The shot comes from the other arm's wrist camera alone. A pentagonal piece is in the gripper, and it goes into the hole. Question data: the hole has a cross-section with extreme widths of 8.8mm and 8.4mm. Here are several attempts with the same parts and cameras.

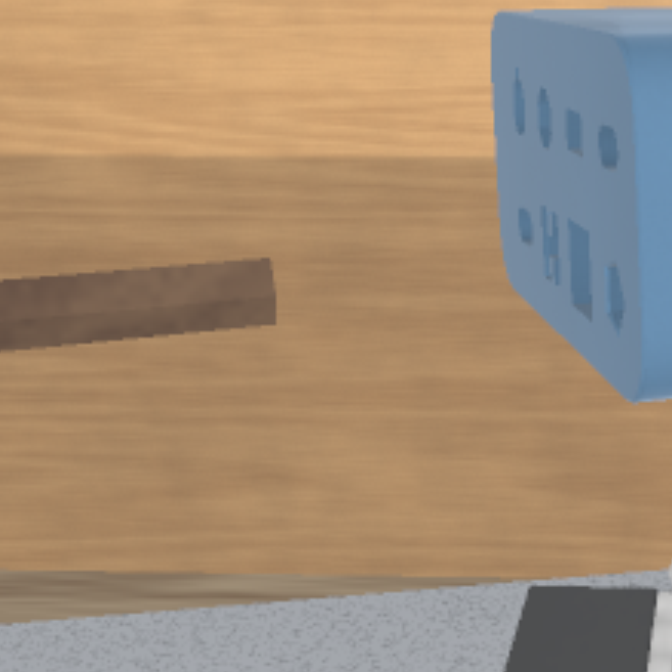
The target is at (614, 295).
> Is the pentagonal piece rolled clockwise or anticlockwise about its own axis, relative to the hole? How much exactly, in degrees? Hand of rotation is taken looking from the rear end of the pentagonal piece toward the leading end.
0°
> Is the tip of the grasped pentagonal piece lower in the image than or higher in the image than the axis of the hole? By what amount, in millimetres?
Higher, 4.1 mm
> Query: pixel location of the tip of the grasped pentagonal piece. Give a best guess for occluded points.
(272, 289)
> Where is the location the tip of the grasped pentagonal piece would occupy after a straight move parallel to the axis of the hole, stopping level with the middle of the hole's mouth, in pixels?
(612, 261)

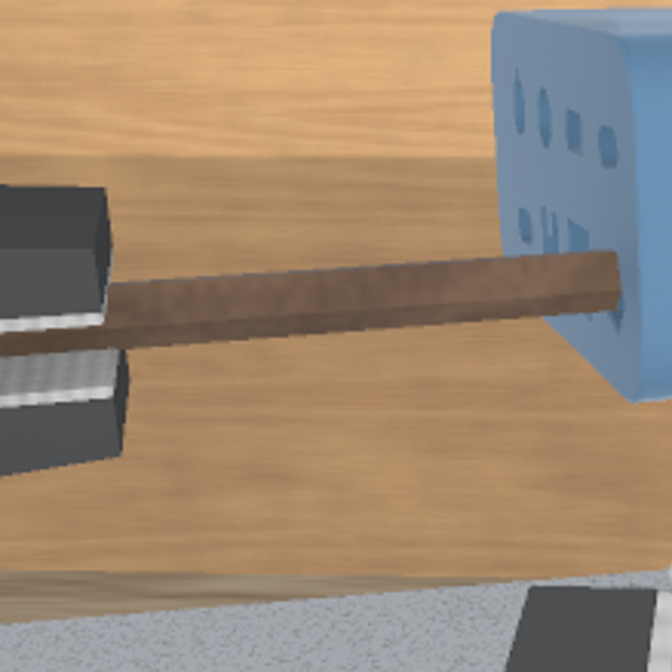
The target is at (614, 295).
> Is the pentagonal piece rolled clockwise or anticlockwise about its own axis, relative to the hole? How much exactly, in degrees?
Clockwise, 11°
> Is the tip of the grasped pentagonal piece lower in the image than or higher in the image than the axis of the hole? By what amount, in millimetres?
Higher, 2.2 mm
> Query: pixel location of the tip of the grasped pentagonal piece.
(614, 277)
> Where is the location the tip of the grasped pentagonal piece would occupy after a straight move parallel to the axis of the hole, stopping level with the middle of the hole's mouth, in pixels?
(618, 277)

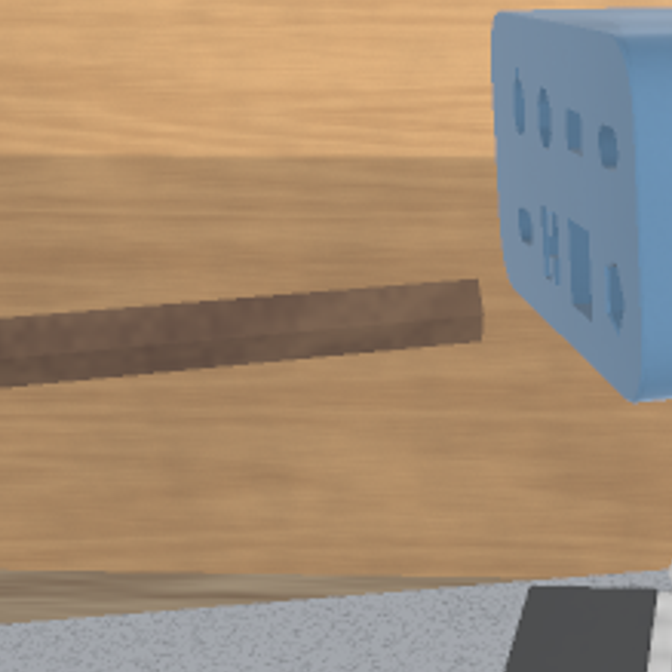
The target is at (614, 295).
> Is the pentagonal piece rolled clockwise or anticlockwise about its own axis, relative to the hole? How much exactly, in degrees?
0°
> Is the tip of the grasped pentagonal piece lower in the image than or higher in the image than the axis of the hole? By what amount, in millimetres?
0.0 mm
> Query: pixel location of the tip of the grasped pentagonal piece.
(478, 308)
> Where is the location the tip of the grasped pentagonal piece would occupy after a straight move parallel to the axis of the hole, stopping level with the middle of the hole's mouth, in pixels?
(614, 295)

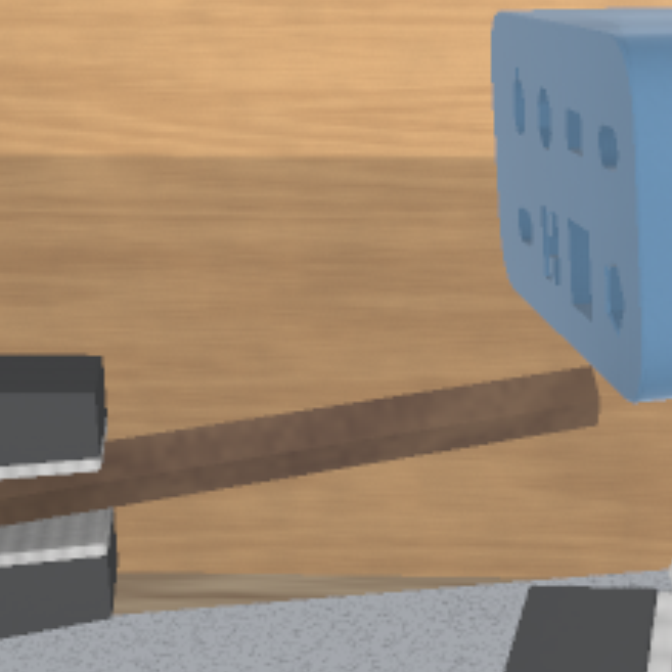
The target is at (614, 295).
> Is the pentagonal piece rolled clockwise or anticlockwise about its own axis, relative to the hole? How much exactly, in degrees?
Anticlockwise, 1°
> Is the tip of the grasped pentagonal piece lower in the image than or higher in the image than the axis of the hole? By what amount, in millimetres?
Lower, 11.5 mm
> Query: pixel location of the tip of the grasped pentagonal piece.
(592, 393)
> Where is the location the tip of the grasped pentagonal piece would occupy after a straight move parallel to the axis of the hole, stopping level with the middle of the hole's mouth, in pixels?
(616, 390)

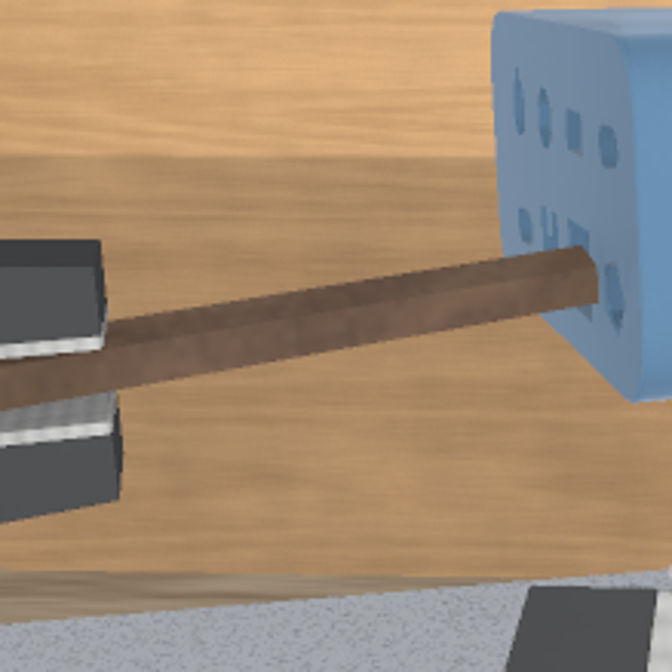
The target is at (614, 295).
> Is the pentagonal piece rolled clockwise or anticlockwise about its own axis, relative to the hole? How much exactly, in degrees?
Anticlockwise, 29°
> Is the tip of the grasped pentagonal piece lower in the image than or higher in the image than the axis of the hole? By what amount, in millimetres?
Higher, 2.6 mm
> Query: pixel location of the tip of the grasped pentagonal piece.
(586, 277)
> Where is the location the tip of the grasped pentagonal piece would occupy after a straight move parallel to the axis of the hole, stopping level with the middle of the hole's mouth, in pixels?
(605, 275)

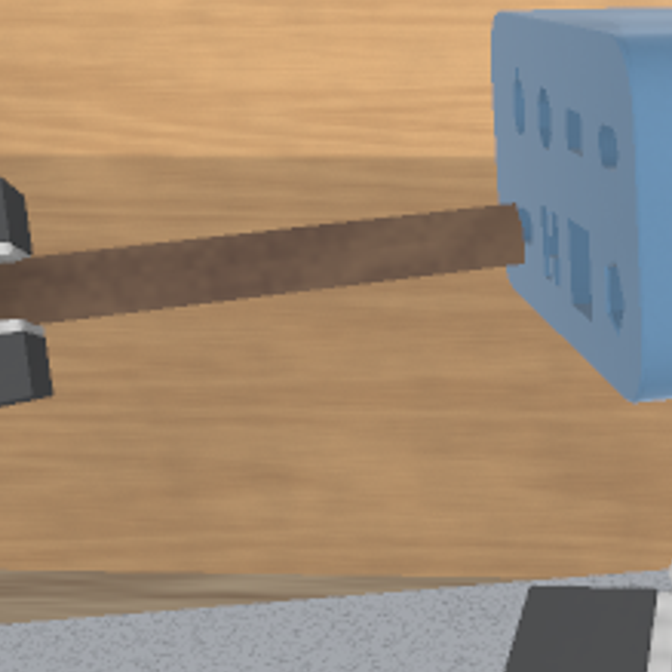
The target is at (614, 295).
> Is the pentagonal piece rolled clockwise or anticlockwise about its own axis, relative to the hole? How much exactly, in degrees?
Anticlockwise, 15°
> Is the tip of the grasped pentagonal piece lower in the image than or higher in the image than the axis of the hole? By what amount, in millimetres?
Higher, 8.4 mm
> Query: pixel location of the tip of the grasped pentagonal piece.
(518, 234)
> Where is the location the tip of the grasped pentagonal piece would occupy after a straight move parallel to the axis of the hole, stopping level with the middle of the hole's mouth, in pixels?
(592, 228)

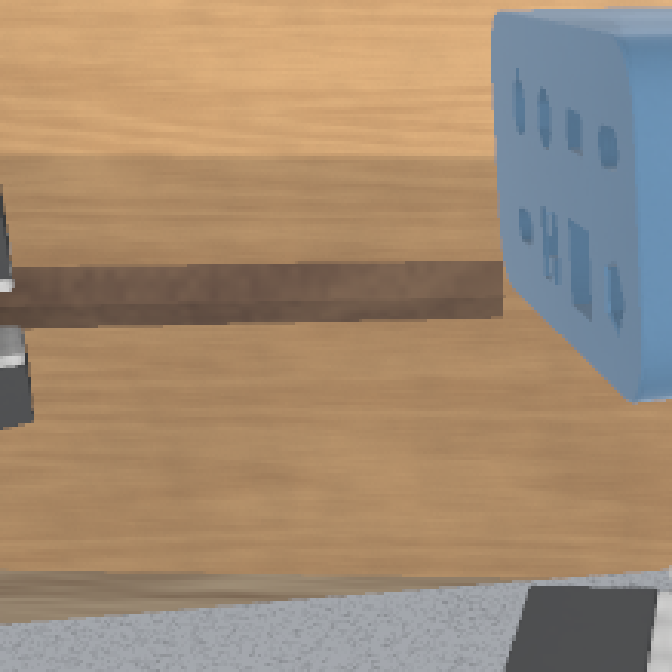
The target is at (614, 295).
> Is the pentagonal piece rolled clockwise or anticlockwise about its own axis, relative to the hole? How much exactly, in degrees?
Clockwise, 7°
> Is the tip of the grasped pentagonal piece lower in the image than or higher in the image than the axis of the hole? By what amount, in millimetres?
Higher, 2.4 mm
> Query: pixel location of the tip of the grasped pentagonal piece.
(502, 286)
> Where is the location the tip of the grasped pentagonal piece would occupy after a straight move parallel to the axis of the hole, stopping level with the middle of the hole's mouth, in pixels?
(592, 278)

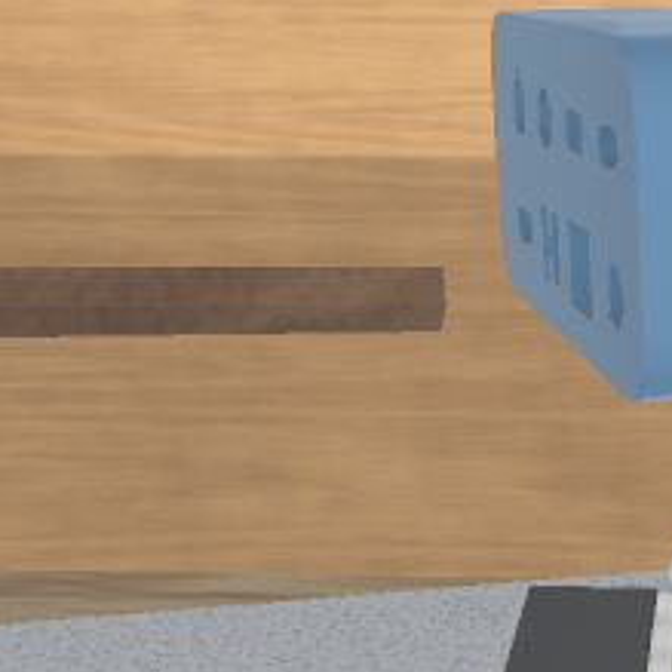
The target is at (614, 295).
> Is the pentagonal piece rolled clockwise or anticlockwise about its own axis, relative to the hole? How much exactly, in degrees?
0°
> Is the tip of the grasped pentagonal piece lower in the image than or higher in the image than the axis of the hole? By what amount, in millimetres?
Higher, 1.6 mm
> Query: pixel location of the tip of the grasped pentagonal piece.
(440, 297)
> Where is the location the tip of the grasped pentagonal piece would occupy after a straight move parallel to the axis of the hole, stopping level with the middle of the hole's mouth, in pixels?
(614, 282)
